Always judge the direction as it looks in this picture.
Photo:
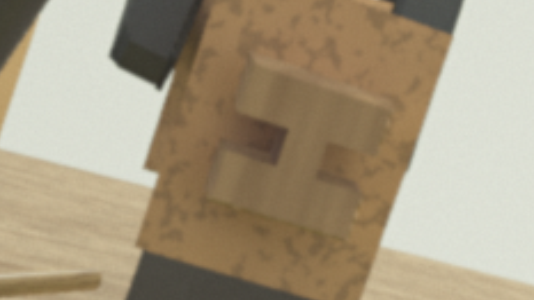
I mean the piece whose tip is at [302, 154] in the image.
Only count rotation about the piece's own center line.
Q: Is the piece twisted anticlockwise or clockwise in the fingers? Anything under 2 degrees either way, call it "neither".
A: anticlockwise
